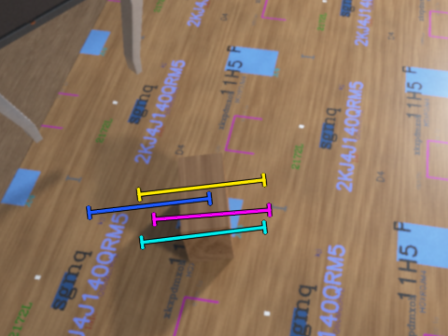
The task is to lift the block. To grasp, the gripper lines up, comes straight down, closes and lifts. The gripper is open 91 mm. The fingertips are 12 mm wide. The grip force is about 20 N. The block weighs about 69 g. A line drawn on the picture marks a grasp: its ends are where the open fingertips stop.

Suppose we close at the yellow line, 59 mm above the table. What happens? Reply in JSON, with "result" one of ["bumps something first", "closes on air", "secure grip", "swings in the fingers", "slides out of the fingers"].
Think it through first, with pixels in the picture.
Open fingertips: (139, 194) and (264, 179)
Way in: clear.
Between the pads: nothing. They close 7 mm short of it.
Answer: {"result": "closes on air"}
